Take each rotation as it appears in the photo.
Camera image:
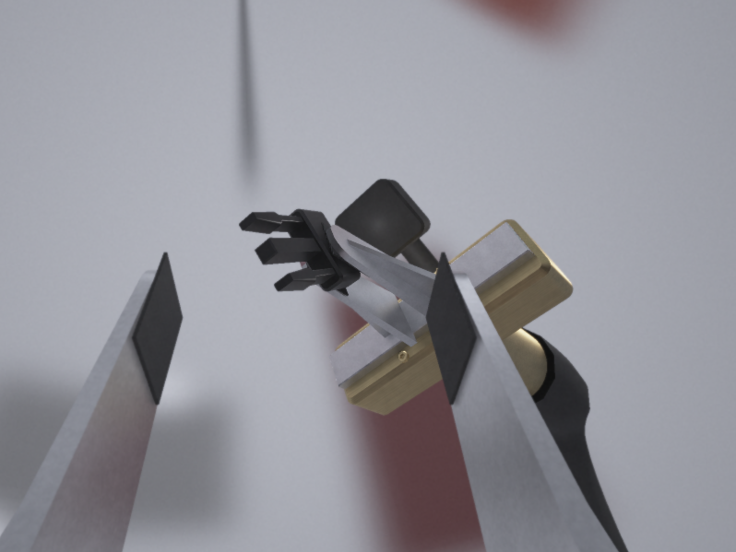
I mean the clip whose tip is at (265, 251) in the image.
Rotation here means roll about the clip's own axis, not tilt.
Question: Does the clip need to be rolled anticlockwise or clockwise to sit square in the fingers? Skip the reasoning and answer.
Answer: anticlockwise

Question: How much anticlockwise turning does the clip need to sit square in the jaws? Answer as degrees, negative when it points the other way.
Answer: +4

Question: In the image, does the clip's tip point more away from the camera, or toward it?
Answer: toward
